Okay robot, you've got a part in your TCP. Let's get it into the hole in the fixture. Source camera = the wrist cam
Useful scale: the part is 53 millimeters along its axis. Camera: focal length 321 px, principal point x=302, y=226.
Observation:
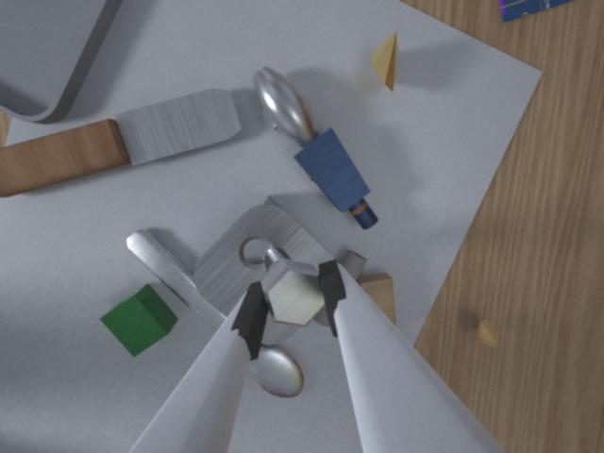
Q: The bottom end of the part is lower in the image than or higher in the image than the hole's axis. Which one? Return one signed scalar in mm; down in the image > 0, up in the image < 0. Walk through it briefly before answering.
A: Tip at x=275, y=258, hole at x=256, y=253
Gap along the axis ≈ 8.8 mm
Pushed straight in, it lands at x=275, y=253
Its miss has a component of 1.0 px down in the image
Scale that way ≈ 1.94 px/mm
Offset = 1.0 / 1.94 = 0.5 mm
So: +0.5
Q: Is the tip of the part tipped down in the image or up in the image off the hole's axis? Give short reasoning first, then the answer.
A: Tip at x=275, y=258
50 mm back along its center line: x=295, y=294
If it were straight, that would be at x=274, y=300
The difference has a component of 4.2 px up in the image
At about 2.93 px/mm, that's 4.2 / 2.93 = 1.4 mm
Its back end leans asin(1.4 / 50) = 2° that way, so its tip points down in the image
So: down
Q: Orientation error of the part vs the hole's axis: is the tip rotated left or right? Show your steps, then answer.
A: Tip at x=275, y=258
50 mm back along its center line: x=295, y=294
If it were straight, that would be at x=274, y=300
The difference has a component of 21.0 px right
At about 3.1 px/mm, that's 21.0 / 3.1 = 6.8 mm
Its back end leans asin(6.8 / 50) = 8° that way, so its tip points left
So: left
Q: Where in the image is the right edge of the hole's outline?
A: x=270, y=252
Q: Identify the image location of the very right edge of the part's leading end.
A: x=287, y=257
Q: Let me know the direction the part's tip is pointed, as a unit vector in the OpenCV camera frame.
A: [-0.21, -0.14, 0.97]
